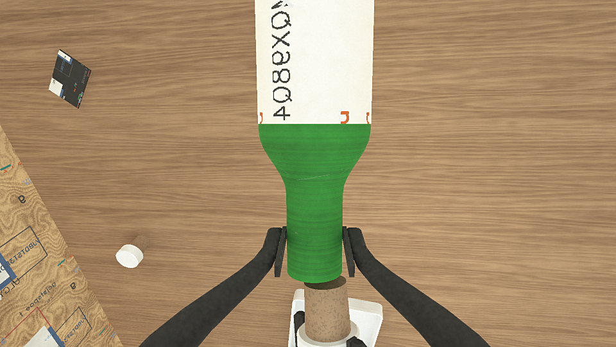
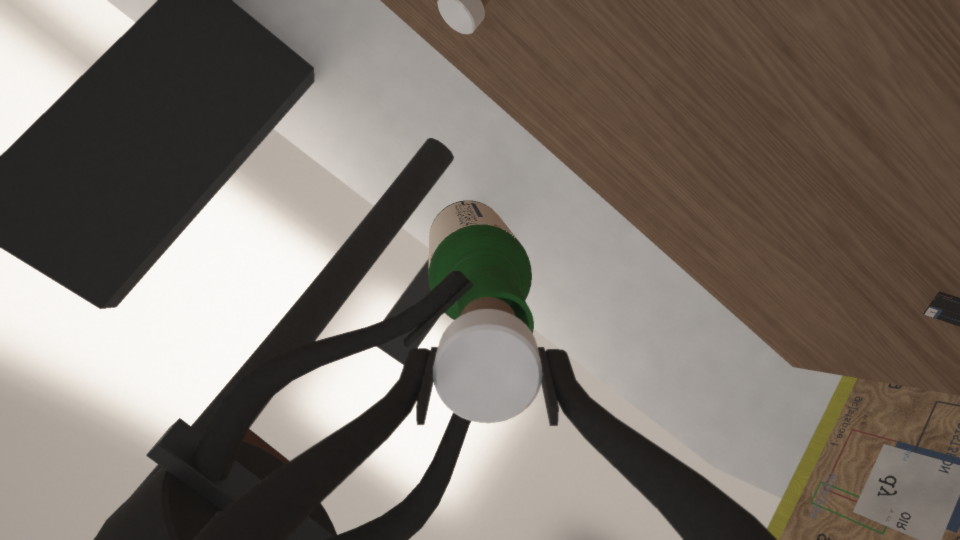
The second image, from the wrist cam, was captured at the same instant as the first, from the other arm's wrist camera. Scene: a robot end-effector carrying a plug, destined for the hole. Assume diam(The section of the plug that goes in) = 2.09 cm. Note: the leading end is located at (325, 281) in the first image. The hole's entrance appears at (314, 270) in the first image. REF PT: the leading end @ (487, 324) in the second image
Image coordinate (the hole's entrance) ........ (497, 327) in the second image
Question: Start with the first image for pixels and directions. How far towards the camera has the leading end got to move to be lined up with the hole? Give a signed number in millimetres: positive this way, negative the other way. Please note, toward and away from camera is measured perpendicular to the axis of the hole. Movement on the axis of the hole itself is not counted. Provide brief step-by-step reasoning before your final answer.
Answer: The first image: leading end at (325, 281), hole at (314, 270)
The second image: leading end at (487, 324), hole at (497, 327)
Let g be the gap along the axis, d the offset away from the first image's camera, and s the offset to the right in the first image
s ≈ 4.9 mm
In the first image it looks 4.9 mm out along the axis: 0.91 g - 0.42 d + 0.01 s = 4.9
In the second image it looks -2.9 mm across the axis (right is positive): 0.91 d - 0.41 s = -2.9
Solving: g = 4.9 mm, d = -1.0 mm
Answer: -1.0

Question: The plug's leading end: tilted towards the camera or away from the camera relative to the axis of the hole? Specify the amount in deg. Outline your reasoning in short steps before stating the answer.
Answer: Leading end at (325, 281)
30 mm back along its center line: (328, 343)
If it were straight, that would be at (324, 340)
The difference has a component of 3.8 px towards the camera
At about 1.39 px/mm, that's 3.8 / 1.39 = 2.7 mm
Its back end leans asin(2.7 / 30) = 5° that way, so its leading end points away from the camera
Answer: 5° away

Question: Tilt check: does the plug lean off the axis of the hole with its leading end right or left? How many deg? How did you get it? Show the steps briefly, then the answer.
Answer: Leading end at (325, 281)
30 mm back along its center line: (328, 343)
If it were straight, that would be at (324, 340)
The difference has a component of 3.9 px right
At about 2.12 px/mm, that's 3.9 / 2.12 = 1.8 mm
Its back end leans asin(1.8 / 30) = 3° that way, so its leading end points left
Answer: 3° left

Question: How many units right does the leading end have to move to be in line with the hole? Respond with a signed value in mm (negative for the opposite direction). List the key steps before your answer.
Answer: Leading end at (325, 281), hole at (314, 270)
Gap along the axis ≈ 4.9 mm
Pushed straight in, it lands at (325, 271)
Its miss has a component of 10.6 px right
Scale that way ≈ 2.17 px/mm
Offset = 10.6 / 2.17 = 4.9 mm
Answer: -4.9

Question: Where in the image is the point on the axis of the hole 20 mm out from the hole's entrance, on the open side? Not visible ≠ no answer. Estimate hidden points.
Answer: (314, 310)

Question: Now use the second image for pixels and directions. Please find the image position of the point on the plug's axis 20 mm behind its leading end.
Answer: (487, 350)

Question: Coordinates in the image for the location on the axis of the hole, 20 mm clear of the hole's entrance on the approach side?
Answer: (506, 351)

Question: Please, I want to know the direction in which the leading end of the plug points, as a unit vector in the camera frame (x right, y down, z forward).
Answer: [0.00, -0.28, 0.96]

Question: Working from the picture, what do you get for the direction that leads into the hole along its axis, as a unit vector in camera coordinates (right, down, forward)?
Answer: [-0.11, -0.26, 0.96]

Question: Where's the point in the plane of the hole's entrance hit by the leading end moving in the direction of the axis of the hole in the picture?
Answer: (486, 319)
